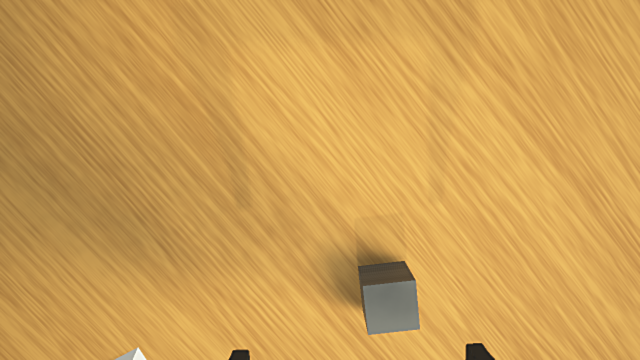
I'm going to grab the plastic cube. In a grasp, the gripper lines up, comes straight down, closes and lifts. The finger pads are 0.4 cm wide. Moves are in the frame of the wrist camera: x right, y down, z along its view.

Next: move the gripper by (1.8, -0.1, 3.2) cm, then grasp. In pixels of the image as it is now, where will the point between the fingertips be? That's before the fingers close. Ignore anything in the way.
(390, 319)

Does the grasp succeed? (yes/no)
yes
